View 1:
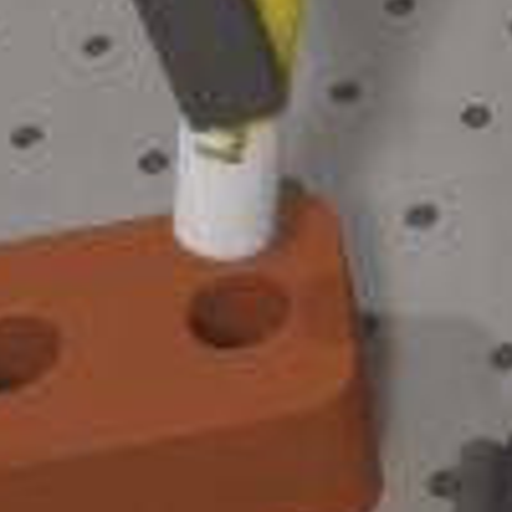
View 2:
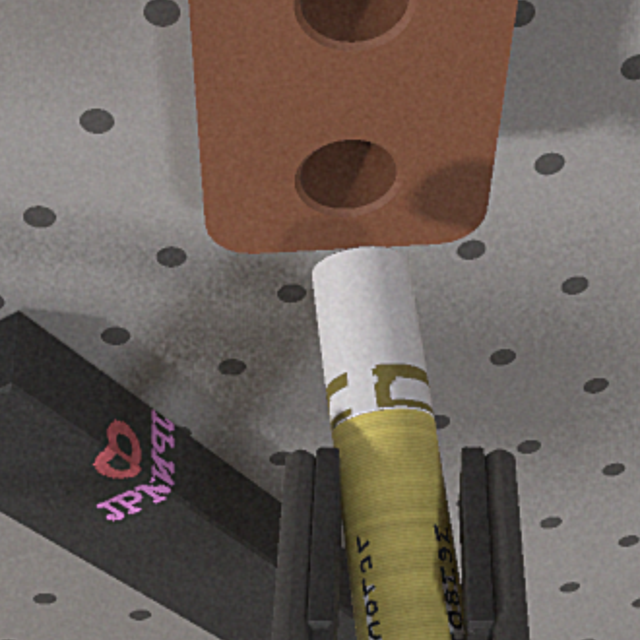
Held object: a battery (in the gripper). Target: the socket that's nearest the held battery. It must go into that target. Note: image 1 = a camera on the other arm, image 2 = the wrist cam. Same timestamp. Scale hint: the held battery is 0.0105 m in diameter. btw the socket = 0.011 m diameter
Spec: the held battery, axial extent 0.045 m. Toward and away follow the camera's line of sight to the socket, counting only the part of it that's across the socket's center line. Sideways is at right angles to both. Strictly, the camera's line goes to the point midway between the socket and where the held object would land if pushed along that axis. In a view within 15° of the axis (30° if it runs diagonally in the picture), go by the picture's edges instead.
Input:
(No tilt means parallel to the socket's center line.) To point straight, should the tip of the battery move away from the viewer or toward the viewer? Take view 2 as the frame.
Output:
away

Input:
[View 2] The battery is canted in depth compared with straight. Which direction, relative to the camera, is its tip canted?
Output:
Toward the camera

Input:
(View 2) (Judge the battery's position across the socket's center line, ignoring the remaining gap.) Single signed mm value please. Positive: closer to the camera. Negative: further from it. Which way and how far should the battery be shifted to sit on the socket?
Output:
0.9

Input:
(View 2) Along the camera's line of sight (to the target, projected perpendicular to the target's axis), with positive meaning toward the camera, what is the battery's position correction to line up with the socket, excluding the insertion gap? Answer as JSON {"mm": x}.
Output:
{"mm": 0.9}

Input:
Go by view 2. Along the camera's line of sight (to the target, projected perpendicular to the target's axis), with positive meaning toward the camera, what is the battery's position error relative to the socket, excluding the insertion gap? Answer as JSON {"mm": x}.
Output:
{"mm": -0.9}
